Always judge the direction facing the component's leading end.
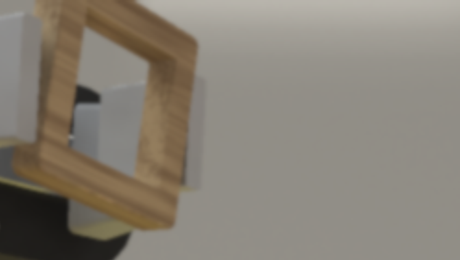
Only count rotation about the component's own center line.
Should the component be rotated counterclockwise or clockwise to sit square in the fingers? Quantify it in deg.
counterclockwise, 7.0°
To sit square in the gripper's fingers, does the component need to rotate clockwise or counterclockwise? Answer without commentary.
counterclockwise
